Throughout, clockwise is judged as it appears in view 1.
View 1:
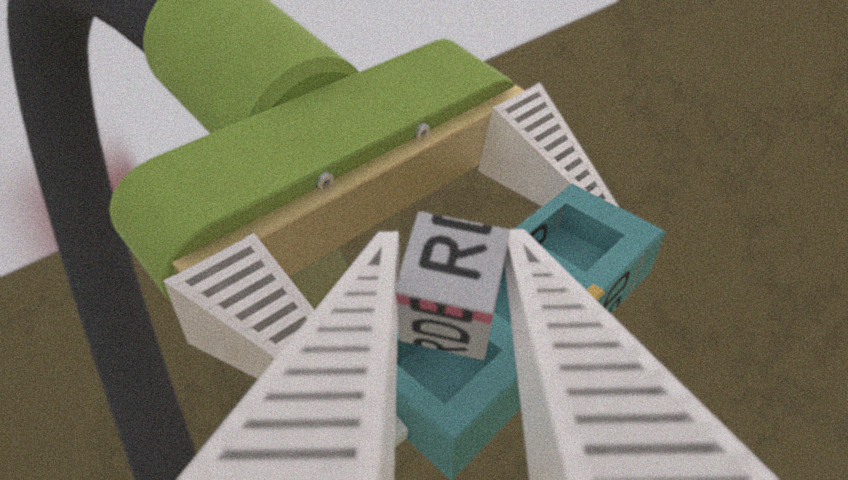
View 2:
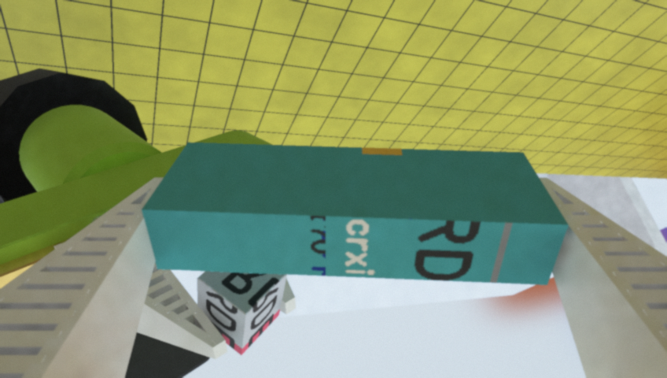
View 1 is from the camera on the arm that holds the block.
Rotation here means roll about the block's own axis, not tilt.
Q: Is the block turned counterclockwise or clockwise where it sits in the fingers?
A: Clockwise
